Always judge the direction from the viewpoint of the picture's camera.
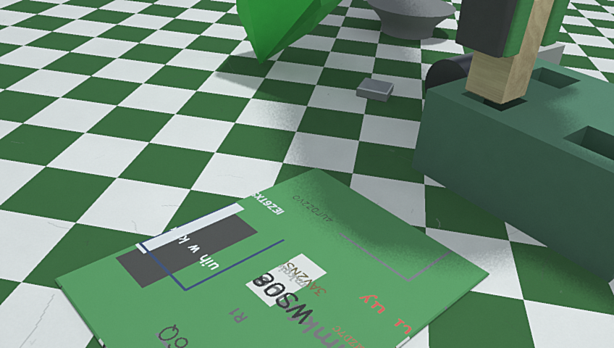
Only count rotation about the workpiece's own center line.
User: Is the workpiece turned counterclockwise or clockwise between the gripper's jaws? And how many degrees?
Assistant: 0.0°
